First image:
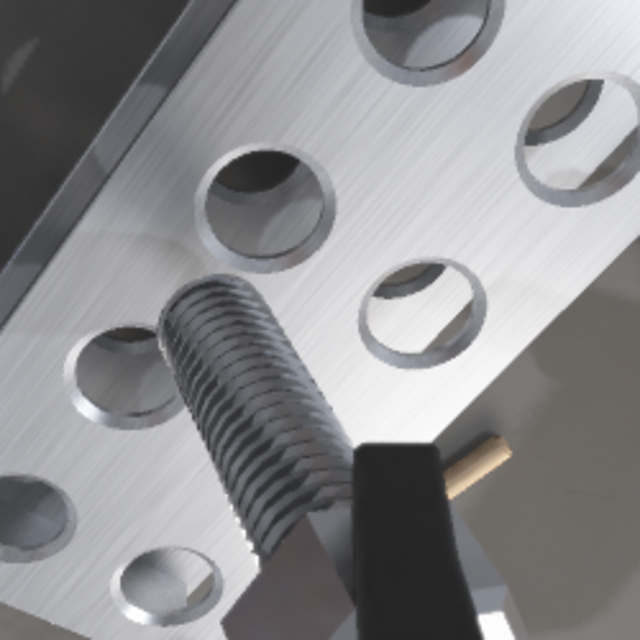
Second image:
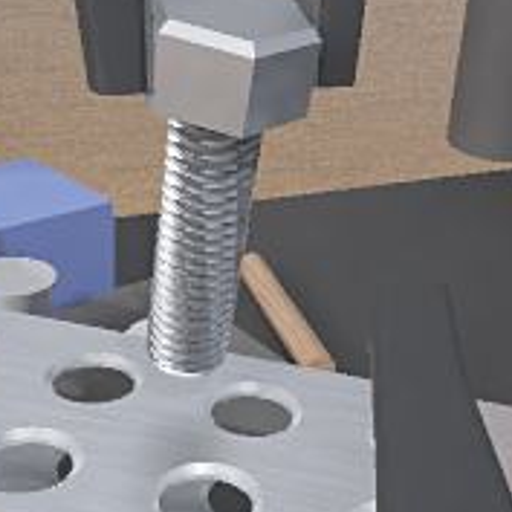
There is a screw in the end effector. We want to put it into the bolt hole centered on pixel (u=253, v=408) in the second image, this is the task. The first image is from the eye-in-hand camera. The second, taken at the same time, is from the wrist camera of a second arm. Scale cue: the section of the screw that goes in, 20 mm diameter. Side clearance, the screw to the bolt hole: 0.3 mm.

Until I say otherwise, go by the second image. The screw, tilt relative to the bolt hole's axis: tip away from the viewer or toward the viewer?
away

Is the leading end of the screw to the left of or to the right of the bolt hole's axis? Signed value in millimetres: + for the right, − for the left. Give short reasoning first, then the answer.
Tip at [186, 352], bolt hole at [253, 408]
Gap along the axis ≈ 12.5 mm
Pushed straight in, it lands at [185, 395]
Its miss has a component of 68.6 px to the left
Scale that way ≈ 4.01 px/mm
Offset = 68.6 / 4.01 = 17.1 mm
Final answer: -17.1

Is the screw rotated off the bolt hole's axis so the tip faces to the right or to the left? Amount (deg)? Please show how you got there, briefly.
Tip at [186, 352]
50 mm back along its center line: [209, 176]
If it were straight, that would be at [191, 156]
The difference has a component of 19.8 px to the right
At about 4.66 px/mm, that's 19.8 / 4.66 = 4.2 mm
Its rear end leans asin(4.2 / 50) = 5° that way, so its tip points to the left
Final answer: left, 5°

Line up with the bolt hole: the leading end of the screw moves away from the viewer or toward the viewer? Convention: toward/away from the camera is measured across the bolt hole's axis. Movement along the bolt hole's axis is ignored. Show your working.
The second image: tip at [186, 352], bolt hole at [253, 408]
The first image: tip at [212, 322], bolt hole at [265, 210]
Let g be the gap along the axis, d the offset away from the second image's camera, and s the offset to the right in the second image
s ≈ -17.1 mm
In the second image it looks 12.5 mm out along the axis: 0.84 g + 0.55 d + 0.02 s = 12.5
In the first image it looks -12.9 mm across the axis (right is positive): -0.84 d + 0.54 s = -12.9
Solving: g = 12.4 mm, d = 4.4 mm
Final answer: toward
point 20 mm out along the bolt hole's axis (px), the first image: [278, 267]
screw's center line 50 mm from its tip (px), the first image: [307, 504]
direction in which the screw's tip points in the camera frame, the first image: [-0.32, -0.59, 0.74]
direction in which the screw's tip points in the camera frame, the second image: [-0.19, 0.75, 0.63]
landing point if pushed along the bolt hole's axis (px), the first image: [208, 285]
